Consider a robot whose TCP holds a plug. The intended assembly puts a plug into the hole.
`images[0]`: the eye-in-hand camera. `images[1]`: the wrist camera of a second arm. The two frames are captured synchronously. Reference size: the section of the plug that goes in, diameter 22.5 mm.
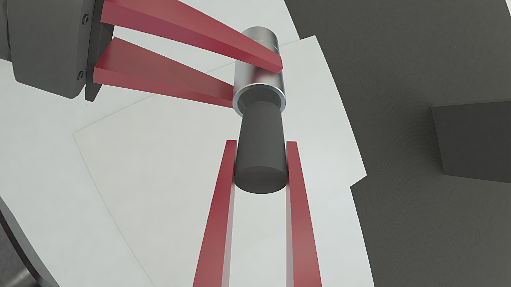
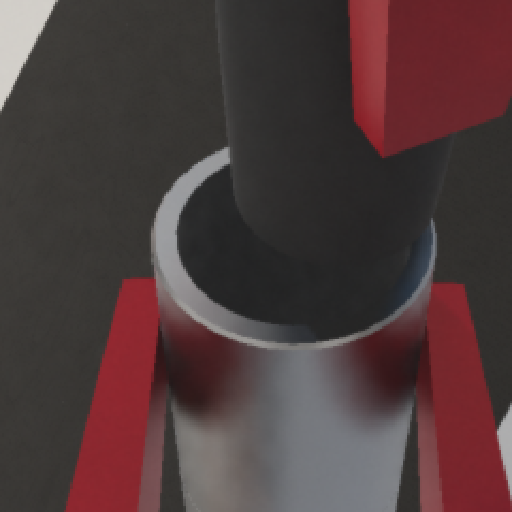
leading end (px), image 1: (262, 115)
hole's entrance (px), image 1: (259, 104)
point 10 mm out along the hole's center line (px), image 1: (259, 117)
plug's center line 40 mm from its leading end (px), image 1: (260, 180)
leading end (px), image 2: (336, 184)
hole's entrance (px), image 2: (294, 231)
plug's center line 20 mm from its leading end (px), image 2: (348, 30)
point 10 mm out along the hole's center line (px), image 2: (295, 159)
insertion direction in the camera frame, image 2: [0.00, 0.62, 0.78]
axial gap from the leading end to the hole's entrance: 3 mm
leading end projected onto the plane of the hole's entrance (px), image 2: (335, 204)
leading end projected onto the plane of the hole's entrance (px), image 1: (262, 111)
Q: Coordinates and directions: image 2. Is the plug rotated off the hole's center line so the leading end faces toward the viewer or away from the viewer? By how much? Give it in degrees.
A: away, 2 degrees
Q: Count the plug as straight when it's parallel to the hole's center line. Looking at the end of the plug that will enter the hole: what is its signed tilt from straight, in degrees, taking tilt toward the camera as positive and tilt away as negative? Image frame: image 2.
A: -2°
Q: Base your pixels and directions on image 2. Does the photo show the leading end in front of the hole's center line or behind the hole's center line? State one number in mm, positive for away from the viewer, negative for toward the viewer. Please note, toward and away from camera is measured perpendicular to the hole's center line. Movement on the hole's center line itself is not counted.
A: 4
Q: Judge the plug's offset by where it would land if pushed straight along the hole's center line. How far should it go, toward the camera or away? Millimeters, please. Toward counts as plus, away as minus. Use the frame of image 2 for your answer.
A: +4 mm
